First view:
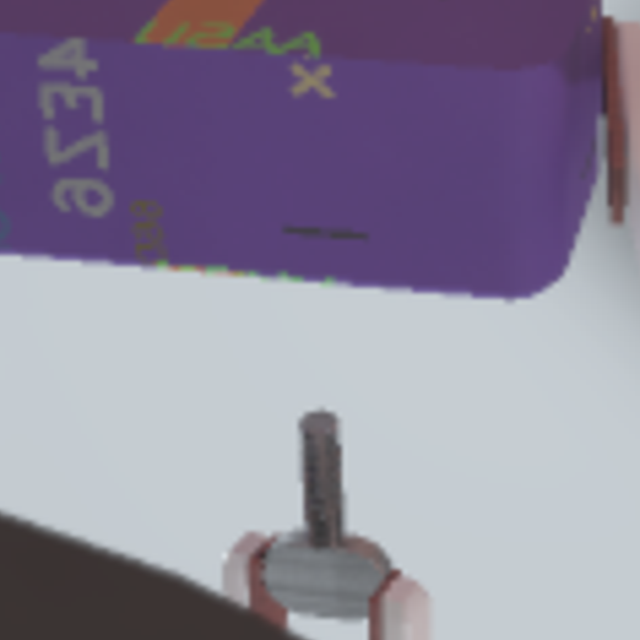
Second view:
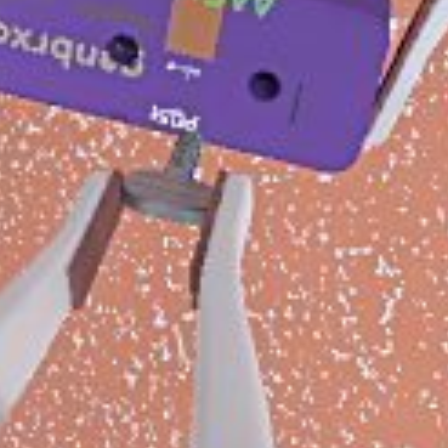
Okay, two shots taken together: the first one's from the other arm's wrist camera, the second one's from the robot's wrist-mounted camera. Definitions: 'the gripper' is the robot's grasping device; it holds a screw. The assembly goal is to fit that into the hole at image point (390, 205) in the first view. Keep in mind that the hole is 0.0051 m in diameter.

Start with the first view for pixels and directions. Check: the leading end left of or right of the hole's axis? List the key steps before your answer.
Leading end at [319, 421], hole at [390, 205]
Gap along the axis ≈ 24.9 mm
Pushed straight in, it lands at [305, 192]
Its miss has a component of 84.4 px left
Scale that way ≈ 11.16 px/mm
Offset = 84.4 / 11.16 = 7.6 mm
Final answer: Left

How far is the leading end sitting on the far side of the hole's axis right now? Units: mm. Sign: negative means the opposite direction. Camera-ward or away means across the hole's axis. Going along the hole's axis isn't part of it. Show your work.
The first view: leading end at [319, 421], hole at [390, 205]
The second view: leading end at [190, 141], hole at [264, 87]
Let g be the gap along the axis, d the offset away from the first view's camera, and s the offset to the right in the first view
s ≈ -7.6 mm
In the first view it looks 20.5 mm out along the axis: 0.88 g - 0.47 d - 0.01 s = 20.5
In the second view it looks 10.3 mm out along the axis: 0.37 g + 0.9 d + 0.23 s = 10.3
Solving: g = 24.9 mm, d = 3.2 mm
Final answer: 3.2
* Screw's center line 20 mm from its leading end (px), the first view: [328, 586]
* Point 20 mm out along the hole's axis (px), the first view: [397, 392]
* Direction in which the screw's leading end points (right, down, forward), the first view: [0.00, -0.89, -0.46]
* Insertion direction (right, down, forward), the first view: [0.00, -0.89, -0.46]
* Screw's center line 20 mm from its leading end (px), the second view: [169, 200]
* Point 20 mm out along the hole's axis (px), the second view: [251, 135]
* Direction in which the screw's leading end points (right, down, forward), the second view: [0.00, -0.47, 0.88]
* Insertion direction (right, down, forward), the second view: [0.00, -0.47, 0.88]
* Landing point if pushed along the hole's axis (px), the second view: [212, 80]
